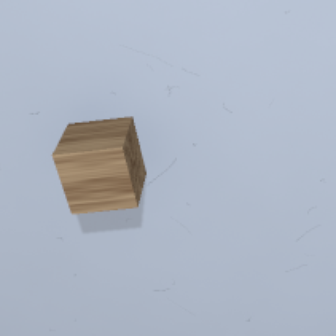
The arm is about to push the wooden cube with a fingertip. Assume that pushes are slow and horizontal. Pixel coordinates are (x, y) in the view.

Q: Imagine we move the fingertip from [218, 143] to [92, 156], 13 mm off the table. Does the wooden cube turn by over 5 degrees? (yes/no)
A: yes
